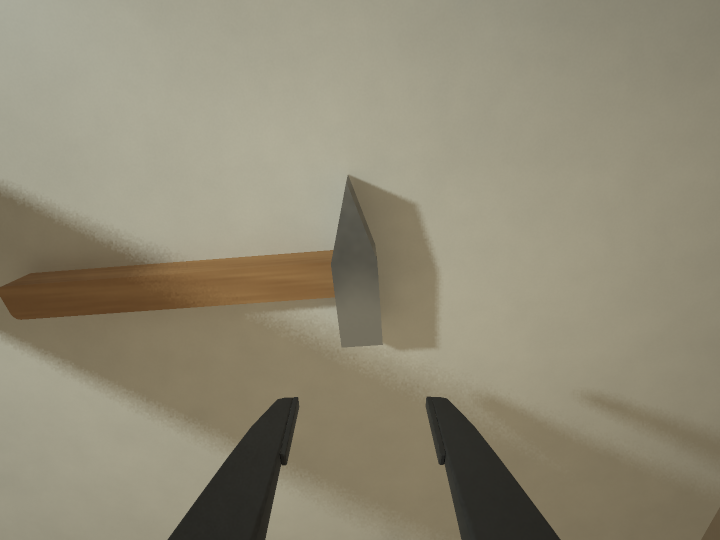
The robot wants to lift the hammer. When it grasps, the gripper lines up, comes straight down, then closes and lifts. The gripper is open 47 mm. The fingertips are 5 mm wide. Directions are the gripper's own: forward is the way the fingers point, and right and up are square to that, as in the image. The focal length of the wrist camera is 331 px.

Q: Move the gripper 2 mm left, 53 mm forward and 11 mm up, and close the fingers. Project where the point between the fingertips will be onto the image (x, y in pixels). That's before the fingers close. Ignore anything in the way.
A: (356, 304)

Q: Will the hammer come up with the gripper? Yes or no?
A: Yes

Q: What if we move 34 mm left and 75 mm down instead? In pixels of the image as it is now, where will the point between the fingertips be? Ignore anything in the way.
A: (290, 523)

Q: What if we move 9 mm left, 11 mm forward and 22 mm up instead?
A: (338, 333)

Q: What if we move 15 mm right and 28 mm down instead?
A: (400, 453)

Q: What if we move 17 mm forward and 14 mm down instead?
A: (362, 395)

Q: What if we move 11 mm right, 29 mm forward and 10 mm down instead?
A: (386, 367)
